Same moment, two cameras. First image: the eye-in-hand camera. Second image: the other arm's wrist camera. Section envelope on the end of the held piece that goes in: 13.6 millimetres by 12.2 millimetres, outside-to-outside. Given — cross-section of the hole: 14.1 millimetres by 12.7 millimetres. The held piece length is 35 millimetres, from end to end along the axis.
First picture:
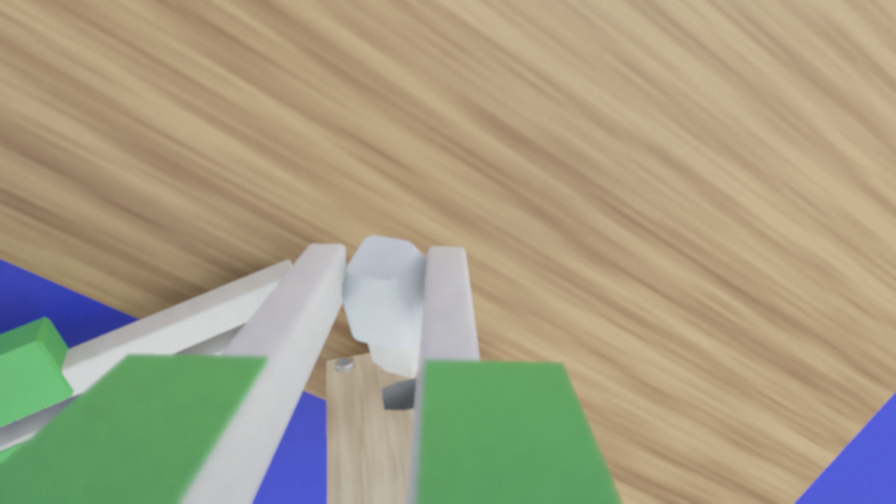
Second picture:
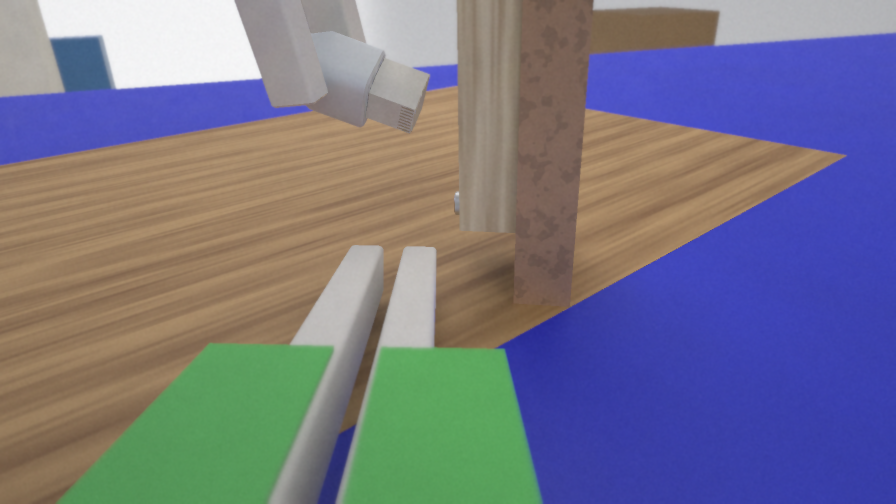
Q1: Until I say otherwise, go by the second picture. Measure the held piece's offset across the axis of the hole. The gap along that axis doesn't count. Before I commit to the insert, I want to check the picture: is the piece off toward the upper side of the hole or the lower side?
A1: It's off toward the upper side in the picture.
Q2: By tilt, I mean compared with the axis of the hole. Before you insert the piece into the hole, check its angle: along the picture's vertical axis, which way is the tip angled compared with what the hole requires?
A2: Down
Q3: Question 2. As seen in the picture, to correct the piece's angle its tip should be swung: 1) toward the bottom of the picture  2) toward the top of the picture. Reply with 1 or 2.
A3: 2
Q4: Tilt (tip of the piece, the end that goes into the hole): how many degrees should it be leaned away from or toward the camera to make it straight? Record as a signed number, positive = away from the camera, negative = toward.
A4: -7°
